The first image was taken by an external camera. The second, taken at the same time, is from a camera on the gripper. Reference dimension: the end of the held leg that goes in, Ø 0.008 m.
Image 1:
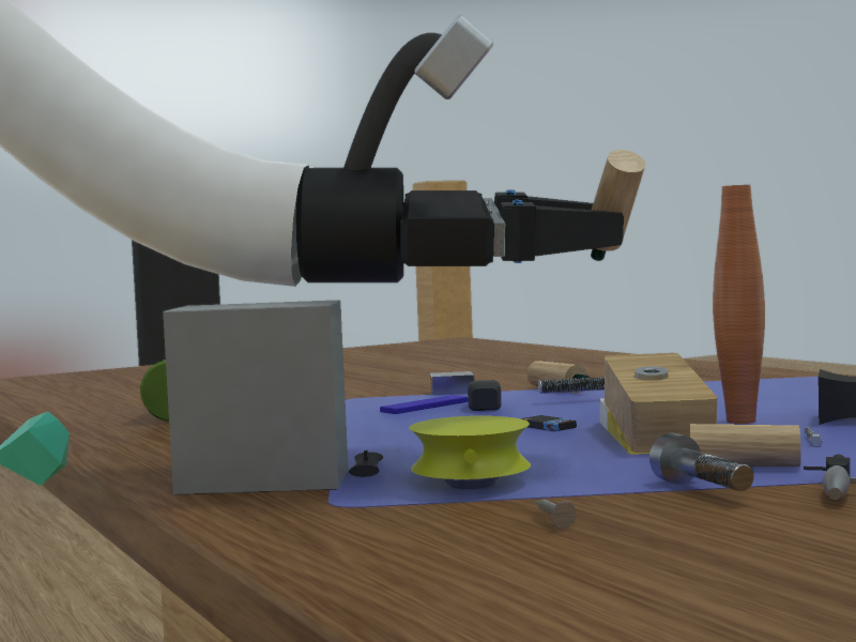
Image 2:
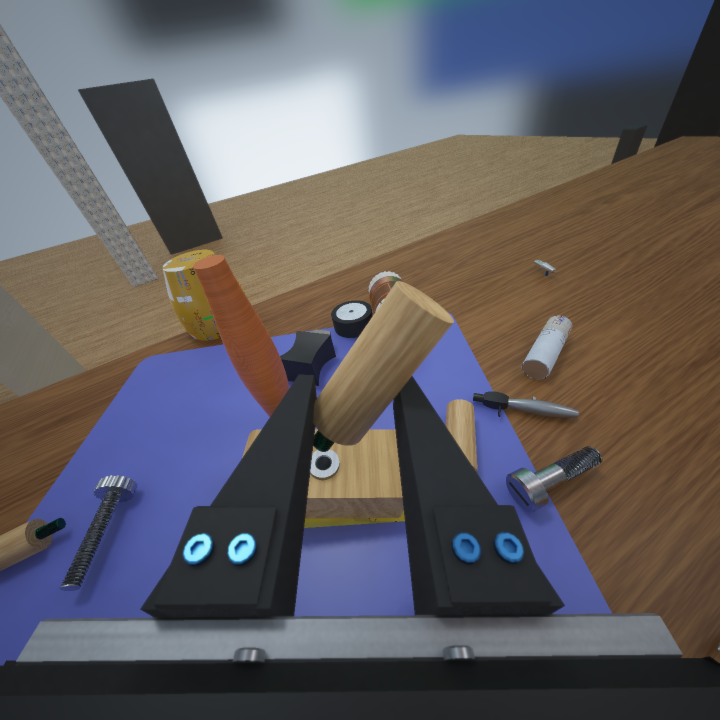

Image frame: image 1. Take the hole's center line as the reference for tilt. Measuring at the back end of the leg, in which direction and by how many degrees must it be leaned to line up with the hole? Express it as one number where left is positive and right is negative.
+14°
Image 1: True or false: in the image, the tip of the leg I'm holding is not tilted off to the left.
False
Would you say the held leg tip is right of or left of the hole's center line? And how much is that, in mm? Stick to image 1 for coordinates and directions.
30.1 mm left
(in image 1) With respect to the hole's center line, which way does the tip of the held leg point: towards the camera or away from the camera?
Away
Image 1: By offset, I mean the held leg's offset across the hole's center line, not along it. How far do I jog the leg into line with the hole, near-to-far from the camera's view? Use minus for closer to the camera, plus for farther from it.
+11.3 mm
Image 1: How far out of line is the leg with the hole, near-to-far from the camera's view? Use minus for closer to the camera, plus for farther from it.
-11.3 mm
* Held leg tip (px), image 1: (597, 256)
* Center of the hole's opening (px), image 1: (651, 370)
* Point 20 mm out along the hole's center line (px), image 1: (651, 336)
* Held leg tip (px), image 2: (320, 443)
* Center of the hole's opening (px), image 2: (323, 462)
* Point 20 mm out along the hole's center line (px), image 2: (321, 443)
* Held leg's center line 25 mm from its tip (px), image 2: (354, 398)
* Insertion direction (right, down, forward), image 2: [-0.01, 0.75, 0.66]
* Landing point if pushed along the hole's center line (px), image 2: (330, 517)
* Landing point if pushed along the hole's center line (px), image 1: (598, 375)
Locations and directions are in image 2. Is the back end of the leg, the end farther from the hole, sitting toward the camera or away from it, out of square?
Away from it
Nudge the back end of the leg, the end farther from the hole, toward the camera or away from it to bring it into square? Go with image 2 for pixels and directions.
Toward the camera
